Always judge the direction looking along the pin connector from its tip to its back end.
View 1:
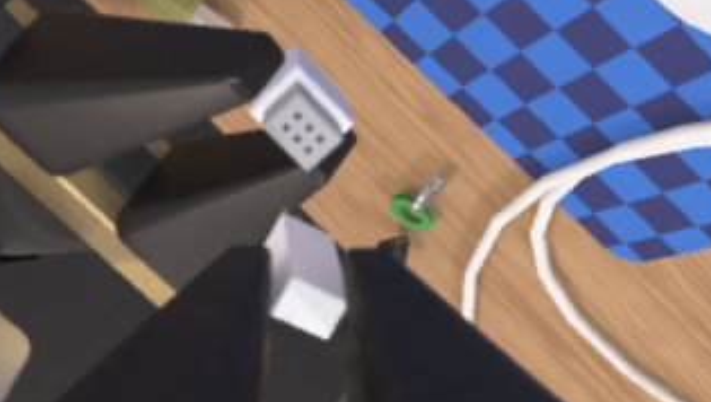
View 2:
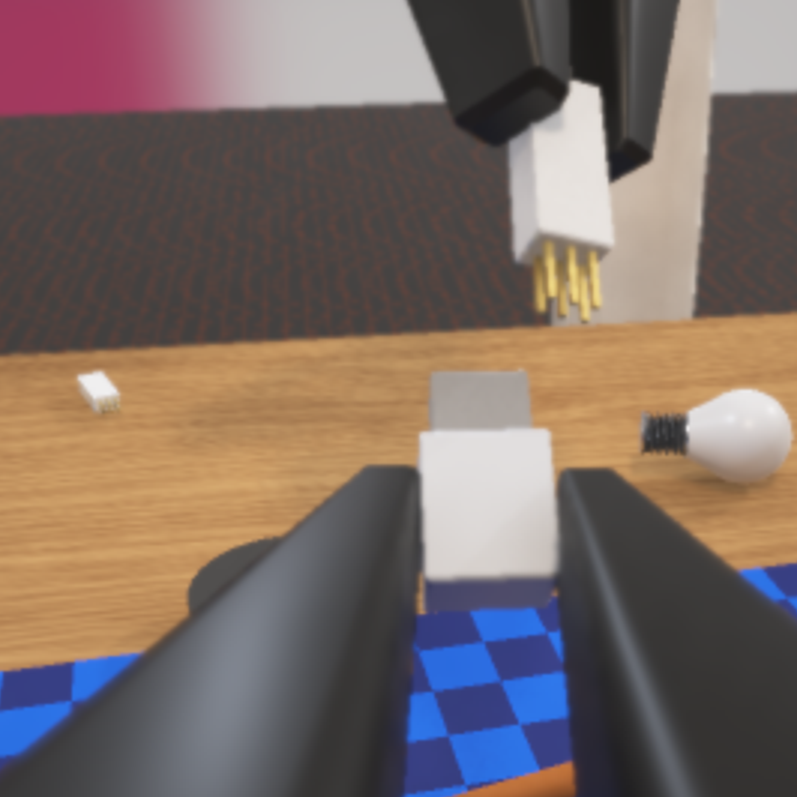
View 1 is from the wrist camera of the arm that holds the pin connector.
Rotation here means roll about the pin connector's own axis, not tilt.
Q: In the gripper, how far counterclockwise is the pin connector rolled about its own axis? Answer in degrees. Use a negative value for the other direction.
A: 27
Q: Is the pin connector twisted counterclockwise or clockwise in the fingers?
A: counterclockwise
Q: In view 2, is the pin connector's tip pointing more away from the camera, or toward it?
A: toward
